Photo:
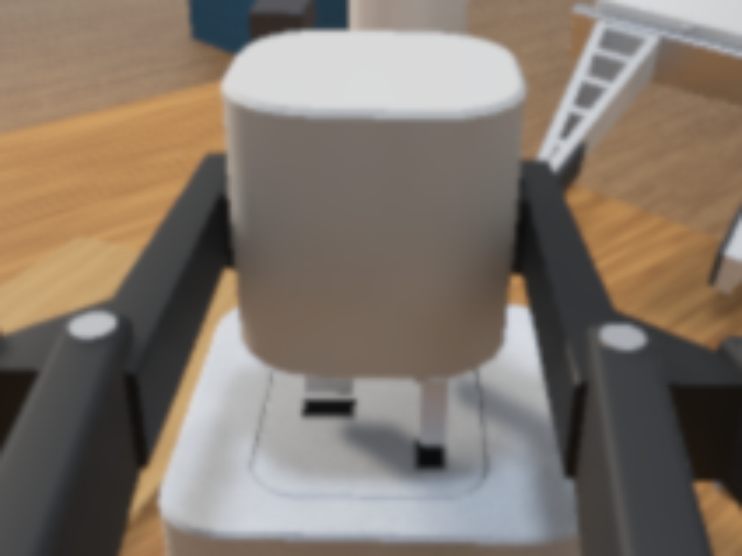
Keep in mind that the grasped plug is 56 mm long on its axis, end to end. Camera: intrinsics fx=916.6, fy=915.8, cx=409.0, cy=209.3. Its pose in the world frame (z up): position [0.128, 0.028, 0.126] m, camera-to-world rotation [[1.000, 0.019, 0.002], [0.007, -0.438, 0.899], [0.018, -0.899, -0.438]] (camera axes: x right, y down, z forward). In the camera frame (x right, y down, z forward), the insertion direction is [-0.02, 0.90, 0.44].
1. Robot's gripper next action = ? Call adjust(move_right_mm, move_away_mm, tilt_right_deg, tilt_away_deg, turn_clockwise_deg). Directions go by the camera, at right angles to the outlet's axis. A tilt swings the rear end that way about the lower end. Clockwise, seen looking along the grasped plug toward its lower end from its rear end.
adjust(-0.2, -0.4, 0, 0, 0)

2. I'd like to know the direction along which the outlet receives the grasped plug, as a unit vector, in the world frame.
[0.00, 0.00, -1.00]

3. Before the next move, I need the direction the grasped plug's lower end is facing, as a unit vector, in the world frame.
[0.00, 0.00, -1.00]

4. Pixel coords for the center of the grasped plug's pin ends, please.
[374, 389]

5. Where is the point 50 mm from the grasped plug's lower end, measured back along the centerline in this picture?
[376, 107]

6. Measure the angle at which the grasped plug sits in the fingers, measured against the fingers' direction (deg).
90°

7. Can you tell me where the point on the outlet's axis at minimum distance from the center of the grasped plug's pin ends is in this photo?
[373, 390]

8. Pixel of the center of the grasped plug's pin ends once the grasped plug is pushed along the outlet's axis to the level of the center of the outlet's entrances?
[374, 407]
